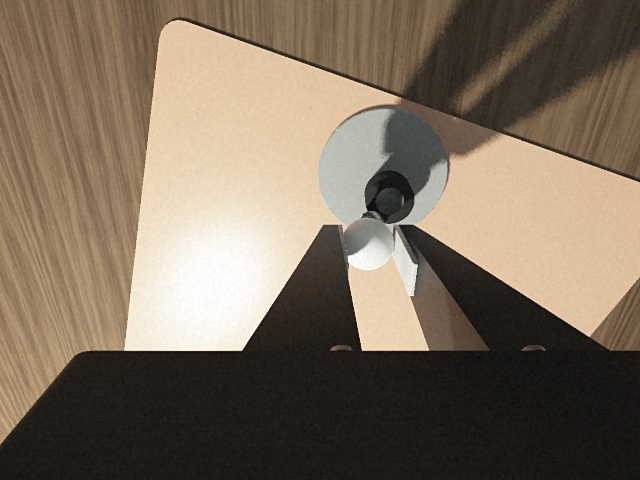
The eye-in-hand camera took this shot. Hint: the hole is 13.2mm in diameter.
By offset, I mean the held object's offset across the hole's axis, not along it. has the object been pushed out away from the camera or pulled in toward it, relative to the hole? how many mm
pushed out away from the camera, 7.2 mm
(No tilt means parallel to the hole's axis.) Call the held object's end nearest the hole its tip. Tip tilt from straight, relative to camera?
2.4° away from the camera.
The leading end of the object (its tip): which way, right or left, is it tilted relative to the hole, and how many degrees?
Right, 6.1°
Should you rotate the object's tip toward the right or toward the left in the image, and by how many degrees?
Toward the left, 6.1°
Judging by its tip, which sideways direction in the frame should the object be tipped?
Left
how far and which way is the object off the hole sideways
10.2 mm left
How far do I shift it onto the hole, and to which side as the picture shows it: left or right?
10.2 mm to the right
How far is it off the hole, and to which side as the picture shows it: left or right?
10.2 mm to the left
